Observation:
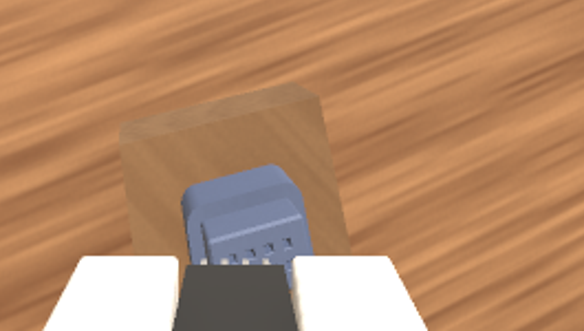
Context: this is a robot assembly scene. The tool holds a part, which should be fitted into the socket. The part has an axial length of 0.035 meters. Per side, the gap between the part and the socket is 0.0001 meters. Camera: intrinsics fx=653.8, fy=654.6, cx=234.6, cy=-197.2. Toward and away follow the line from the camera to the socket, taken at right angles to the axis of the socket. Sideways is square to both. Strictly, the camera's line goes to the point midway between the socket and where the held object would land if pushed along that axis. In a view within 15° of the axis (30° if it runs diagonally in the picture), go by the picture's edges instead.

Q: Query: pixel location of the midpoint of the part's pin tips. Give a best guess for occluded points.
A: (235, 274)
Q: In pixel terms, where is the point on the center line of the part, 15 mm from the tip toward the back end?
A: (235, 323)
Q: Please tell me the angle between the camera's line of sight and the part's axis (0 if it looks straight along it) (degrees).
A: 15°
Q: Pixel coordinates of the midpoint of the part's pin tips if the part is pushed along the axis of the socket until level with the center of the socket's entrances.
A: (227, 255)
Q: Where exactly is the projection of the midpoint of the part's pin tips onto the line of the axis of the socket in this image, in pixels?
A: (271, 283)
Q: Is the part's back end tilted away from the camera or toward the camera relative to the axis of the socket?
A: toward
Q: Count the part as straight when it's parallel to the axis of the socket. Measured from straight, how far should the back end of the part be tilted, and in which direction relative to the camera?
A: 8°, away from the camera
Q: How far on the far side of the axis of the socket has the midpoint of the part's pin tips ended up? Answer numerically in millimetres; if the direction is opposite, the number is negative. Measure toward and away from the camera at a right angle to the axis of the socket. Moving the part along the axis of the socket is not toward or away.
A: -3.1
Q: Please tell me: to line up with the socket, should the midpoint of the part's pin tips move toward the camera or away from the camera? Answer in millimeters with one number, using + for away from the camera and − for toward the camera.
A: 3.1
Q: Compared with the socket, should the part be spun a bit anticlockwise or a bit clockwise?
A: anticlockwise
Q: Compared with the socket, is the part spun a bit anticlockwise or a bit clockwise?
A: clockwise
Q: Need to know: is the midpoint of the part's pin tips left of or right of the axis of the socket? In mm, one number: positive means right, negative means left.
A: -3.6
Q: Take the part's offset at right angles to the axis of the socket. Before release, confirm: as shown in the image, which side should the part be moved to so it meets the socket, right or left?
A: Right
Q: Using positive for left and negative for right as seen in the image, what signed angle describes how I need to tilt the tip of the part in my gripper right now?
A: 6°
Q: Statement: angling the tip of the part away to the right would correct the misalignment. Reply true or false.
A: false
